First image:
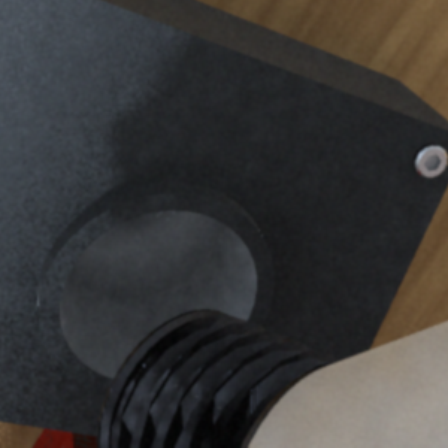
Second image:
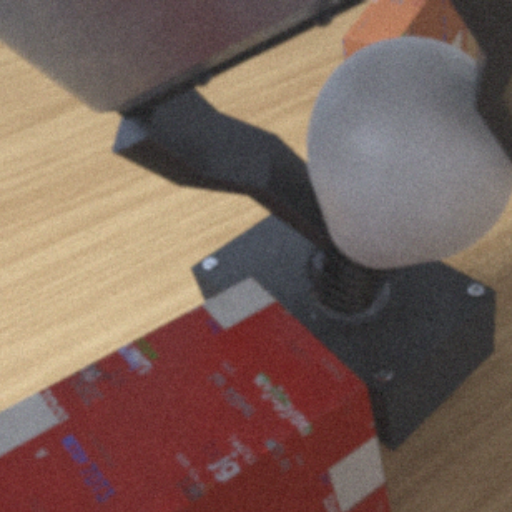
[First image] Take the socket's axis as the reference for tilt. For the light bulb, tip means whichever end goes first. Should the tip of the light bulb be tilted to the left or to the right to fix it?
The tip should be tilted to the right.

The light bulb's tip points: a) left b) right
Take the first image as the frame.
a

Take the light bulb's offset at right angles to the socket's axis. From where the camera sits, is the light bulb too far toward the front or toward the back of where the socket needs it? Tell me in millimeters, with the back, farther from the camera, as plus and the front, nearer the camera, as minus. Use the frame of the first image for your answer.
+8.8 mm

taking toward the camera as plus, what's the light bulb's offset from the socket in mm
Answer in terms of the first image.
-8.8 mm

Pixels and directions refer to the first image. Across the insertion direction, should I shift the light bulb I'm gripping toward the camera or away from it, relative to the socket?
I should shift it toward the camera.
